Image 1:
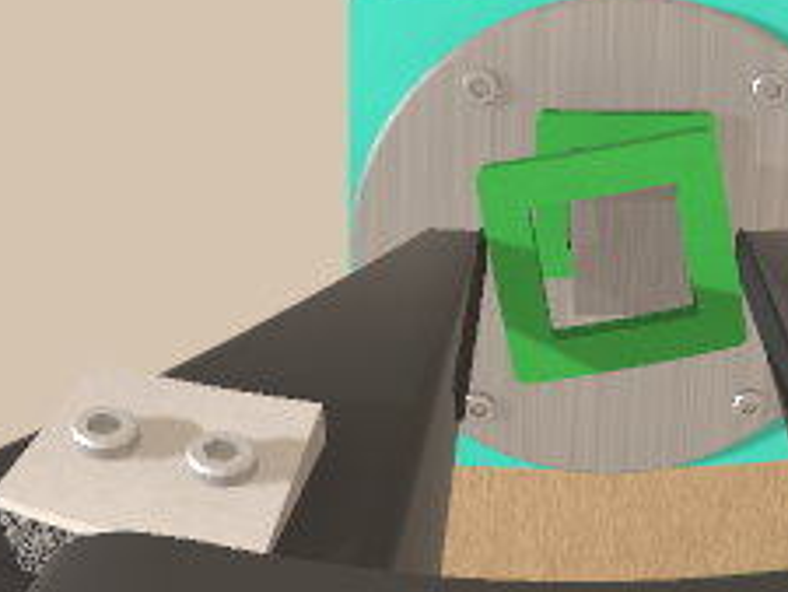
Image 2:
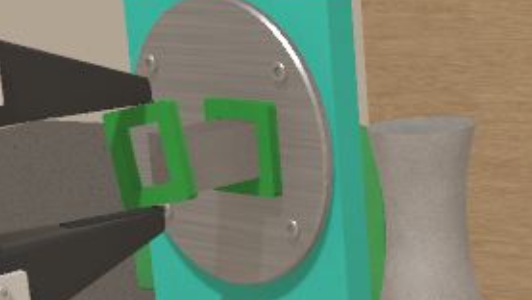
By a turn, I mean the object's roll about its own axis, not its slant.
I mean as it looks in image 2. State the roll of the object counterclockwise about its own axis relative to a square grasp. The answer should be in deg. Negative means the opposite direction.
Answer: 11.1
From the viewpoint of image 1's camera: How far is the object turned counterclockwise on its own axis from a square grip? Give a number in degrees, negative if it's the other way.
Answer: 11.1
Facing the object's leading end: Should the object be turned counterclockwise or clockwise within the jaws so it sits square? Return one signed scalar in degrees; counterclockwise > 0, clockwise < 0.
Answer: 11.1
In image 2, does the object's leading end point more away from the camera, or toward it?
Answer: away
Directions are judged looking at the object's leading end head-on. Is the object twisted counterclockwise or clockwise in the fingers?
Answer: clockwise
